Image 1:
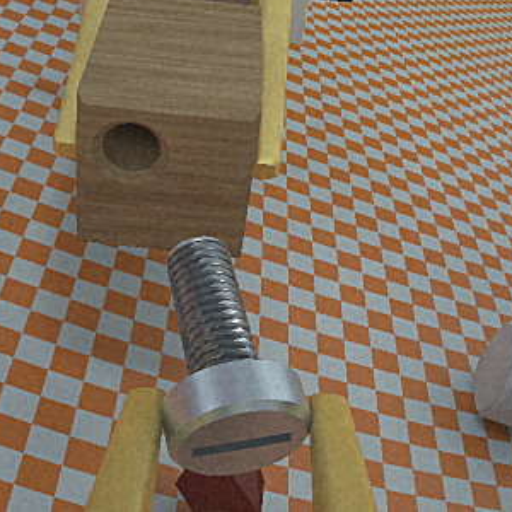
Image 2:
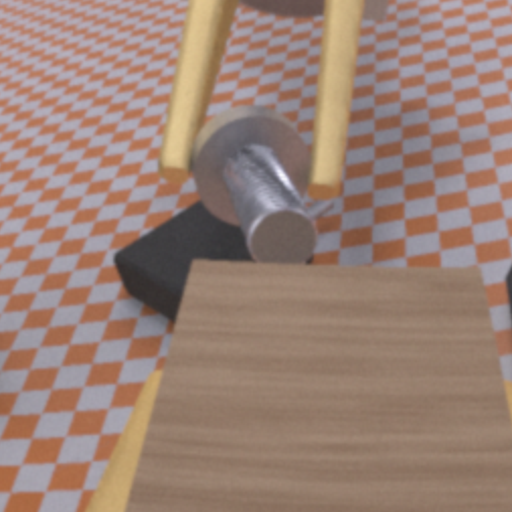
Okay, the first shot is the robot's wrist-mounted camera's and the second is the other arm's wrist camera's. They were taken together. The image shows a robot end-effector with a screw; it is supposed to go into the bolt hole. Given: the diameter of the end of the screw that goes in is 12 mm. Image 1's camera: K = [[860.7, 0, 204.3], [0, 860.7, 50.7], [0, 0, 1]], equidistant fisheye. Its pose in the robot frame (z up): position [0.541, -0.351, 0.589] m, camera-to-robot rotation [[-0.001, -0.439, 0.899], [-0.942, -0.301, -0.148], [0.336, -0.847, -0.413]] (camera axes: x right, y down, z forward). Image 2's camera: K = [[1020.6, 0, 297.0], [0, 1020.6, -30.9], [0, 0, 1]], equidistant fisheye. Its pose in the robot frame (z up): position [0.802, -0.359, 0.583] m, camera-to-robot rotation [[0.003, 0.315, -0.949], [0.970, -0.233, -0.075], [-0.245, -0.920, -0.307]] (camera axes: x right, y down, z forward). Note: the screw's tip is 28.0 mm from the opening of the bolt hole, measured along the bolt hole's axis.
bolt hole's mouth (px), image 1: (130, 153)
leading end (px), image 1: (197, 256)
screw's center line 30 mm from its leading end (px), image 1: (230, 394)
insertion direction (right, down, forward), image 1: [0.06, -0.48, 0.87]
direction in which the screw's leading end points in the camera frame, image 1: [-0.18, -0.57, 0.80]
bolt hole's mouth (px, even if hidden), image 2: (386, 336)
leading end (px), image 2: (283, 240)
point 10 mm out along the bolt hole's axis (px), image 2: (384, 297)
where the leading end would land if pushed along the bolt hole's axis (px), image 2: (270, 340)
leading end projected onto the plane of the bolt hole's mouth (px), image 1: (206, 165)
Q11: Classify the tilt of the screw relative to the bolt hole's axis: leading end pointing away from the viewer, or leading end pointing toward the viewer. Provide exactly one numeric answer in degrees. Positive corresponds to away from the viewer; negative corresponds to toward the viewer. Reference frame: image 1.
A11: -5
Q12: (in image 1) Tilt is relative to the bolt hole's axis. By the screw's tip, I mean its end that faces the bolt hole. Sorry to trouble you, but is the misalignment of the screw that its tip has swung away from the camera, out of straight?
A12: No
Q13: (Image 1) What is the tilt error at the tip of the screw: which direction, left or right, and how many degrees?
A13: Left, 15°
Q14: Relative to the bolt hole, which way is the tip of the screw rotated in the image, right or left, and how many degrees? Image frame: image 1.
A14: Left, 15 degrees
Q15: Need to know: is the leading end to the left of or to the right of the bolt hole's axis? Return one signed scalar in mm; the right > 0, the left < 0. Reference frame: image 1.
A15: 16.0
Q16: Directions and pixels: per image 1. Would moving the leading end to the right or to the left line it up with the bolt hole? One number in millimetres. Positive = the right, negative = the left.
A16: -16.0
